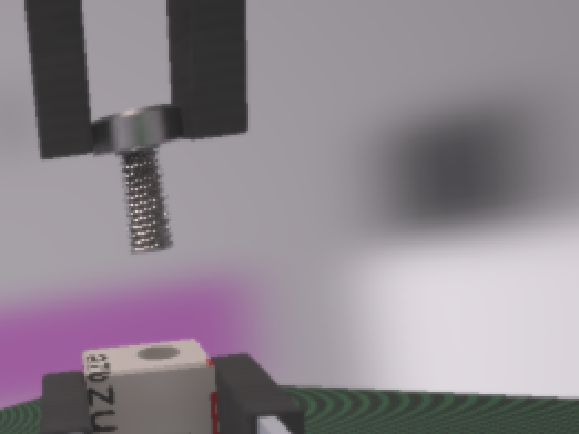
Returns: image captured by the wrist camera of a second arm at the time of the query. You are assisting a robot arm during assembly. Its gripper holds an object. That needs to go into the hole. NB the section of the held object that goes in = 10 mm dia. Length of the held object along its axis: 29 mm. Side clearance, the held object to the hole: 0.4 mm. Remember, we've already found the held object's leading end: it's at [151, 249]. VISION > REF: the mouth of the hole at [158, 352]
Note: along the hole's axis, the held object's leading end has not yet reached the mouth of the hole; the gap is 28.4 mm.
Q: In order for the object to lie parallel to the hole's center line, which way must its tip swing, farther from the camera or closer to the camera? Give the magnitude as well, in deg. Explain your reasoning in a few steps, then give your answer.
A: If it were straight, the object would be seen about 80° from end-on
It's seen about 83° from end-on
Its tail end leans 83 - 80 = 3° farther from the camera, so its tip points closer to the camera
Final answer: farther, 3 degrees
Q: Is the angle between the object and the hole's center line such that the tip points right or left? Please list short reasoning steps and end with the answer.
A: Tip at [151, 249]
20 mm back along its center line: [139, 158]
If it were straight, that would be at [144, 157]
The difference has a component of 4.9 px left
At about 4.84 px/mm, that's 4.9 / 4.84 = 1.0 mm
Its tail end leans asin(1.0 / 20) = 3° that way, so its tip points right
Final answer: right
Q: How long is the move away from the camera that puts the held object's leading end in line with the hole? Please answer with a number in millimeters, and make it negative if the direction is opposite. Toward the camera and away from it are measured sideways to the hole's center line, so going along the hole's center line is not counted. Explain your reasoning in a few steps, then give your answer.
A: Tip at [151, 249], hole at [158, 352]
Gap along the axis ≈ 28.4 mm
Pushed straight in, it lands at [161, 370]
Its miss has a component of 17.8 px closer to the camera
Scale that way ≈ 1.35 px/mm
Offset = 17.8 / 1.35 = 13.2 mm
Final answer: 13.2
